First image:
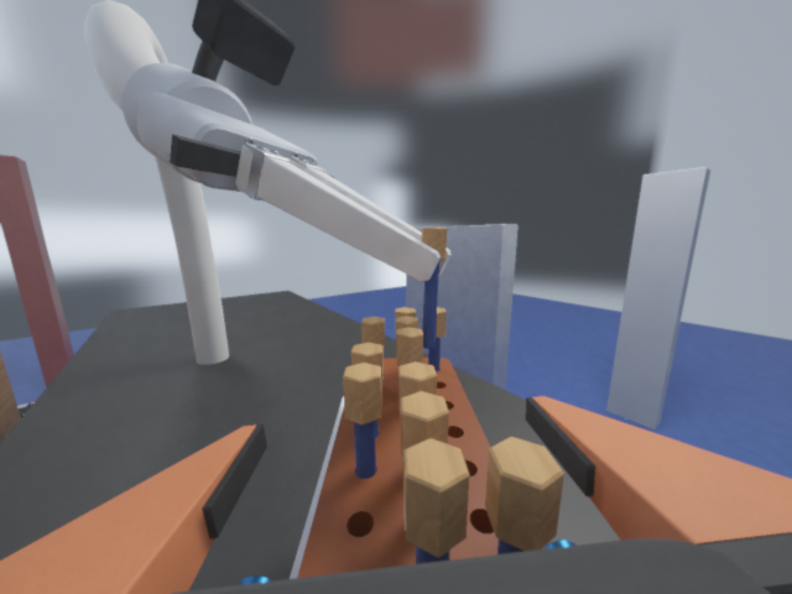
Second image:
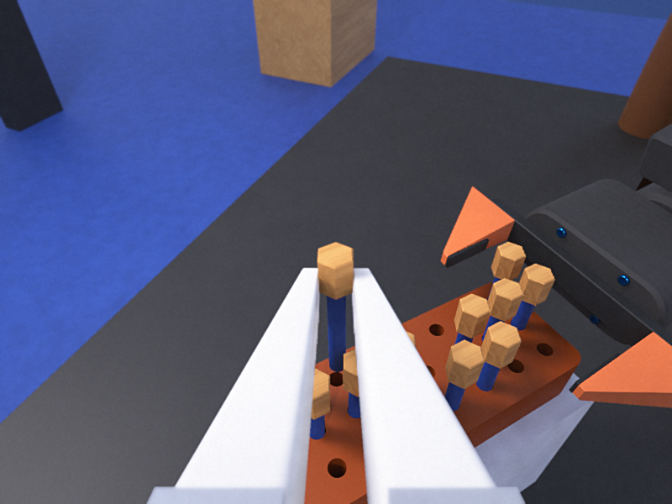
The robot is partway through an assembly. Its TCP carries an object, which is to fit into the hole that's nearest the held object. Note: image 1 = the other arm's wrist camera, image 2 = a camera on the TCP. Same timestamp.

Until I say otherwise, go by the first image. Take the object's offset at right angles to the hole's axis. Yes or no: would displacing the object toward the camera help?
Yes

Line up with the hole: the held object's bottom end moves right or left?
right

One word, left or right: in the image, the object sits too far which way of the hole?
left

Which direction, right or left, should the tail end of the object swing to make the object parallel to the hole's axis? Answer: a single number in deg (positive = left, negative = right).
2

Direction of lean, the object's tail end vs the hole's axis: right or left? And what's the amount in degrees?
right, 2 degrees
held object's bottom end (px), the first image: [428, 346]
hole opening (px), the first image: [439, 385]
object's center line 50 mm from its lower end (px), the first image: [432, 252]
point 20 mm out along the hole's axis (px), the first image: [440, 350]
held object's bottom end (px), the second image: [337, 365]
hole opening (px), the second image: [336, 379]
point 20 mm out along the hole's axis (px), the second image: [336, 353]
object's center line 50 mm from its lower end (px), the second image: [336, 279]
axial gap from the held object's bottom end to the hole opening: 21 mm
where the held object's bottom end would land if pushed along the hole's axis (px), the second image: [337, 392]
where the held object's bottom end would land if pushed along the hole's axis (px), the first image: [427, 382]

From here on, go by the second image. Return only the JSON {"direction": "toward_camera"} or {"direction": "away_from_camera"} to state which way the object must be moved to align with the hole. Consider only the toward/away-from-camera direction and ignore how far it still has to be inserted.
{"direction": "away_from_camera"}

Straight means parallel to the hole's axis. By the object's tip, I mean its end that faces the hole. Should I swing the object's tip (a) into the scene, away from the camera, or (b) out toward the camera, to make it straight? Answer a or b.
a

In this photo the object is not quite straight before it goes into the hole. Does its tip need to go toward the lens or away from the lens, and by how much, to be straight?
Away from the lens, 2°
